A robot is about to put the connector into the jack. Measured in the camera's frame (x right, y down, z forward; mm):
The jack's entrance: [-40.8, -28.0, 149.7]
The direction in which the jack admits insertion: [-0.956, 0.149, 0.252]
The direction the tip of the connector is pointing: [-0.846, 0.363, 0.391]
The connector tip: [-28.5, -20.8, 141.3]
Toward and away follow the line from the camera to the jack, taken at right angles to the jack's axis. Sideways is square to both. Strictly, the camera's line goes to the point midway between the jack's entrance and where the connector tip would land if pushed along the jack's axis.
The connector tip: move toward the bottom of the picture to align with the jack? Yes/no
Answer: No
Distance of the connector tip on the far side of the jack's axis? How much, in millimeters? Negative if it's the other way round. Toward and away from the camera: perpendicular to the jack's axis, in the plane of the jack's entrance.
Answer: -7
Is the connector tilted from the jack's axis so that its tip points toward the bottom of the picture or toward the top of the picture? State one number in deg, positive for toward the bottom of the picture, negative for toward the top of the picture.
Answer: 15
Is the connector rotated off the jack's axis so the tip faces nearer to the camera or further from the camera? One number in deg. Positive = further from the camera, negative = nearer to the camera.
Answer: 6
